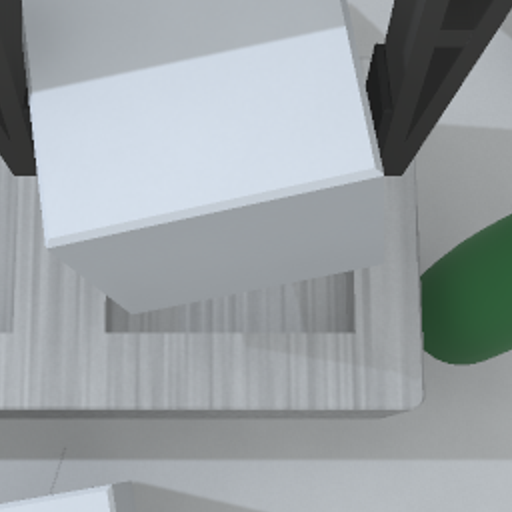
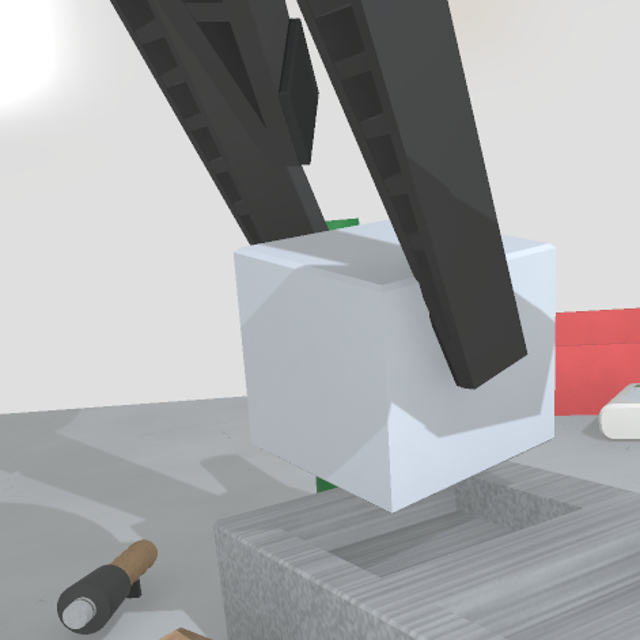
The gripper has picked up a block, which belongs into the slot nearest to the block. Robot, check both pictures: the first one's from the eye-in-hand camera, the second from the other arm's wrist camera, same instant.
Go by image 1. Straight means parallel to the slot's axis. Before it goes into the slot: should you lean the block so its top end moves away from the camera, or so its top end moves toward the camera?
toward
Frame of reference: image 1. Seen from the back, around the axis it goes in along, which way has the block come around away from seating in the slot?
Counterclockwise
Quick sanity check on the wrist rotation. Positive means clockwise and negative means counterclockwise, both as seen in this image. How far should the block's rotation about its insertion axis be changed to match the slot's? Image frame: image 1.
9°
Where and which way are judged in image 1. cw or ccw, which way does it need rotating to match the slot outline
cw
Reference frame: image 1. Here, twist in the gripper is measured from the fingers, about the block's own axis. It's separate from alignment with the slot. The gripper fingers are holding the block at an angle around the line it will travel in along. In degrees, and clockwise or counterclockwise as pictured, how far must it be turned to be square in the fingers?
9 degrees, clockwise
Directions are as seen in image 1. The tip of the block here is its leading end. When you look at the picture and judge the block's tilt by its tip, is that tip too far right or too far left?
The tip is too far right.
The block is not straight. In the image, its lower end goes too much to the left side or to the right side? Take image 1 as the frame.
right
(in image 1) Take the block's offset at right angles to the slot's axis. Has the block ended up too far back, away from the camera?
Yes
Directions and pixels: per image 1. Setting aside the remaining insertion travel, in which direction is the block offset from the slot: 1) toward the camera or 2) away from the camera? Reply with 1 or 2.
2
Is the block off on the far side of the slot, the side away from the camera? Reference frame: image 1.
Yes
